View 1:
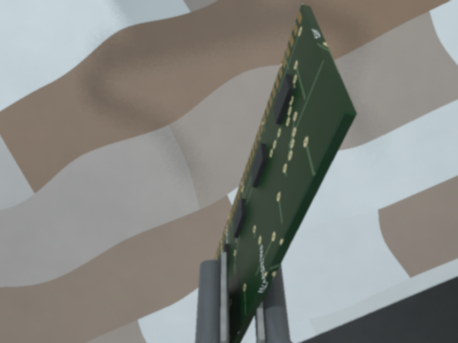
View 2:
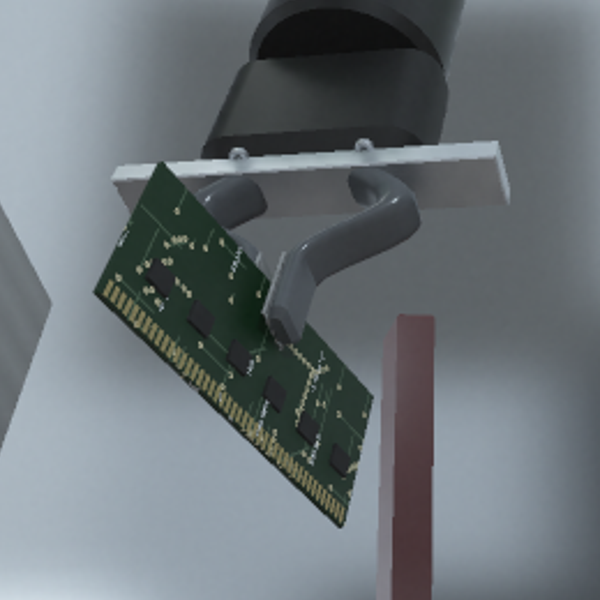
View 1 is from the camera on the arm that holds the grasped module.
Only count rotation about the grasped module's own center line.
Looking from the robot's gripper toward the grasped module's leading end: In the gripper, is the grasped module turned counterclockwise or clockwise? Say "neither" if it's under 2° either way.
Clockwise
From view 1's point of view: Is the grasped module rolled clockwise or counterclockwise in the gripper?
Clockwise
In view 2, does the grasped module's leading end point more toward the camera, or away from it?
Toward
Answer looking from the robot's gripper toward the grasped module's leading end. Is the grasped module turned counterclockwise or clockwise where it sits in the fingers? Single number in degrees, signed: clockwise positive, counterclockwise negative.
+16
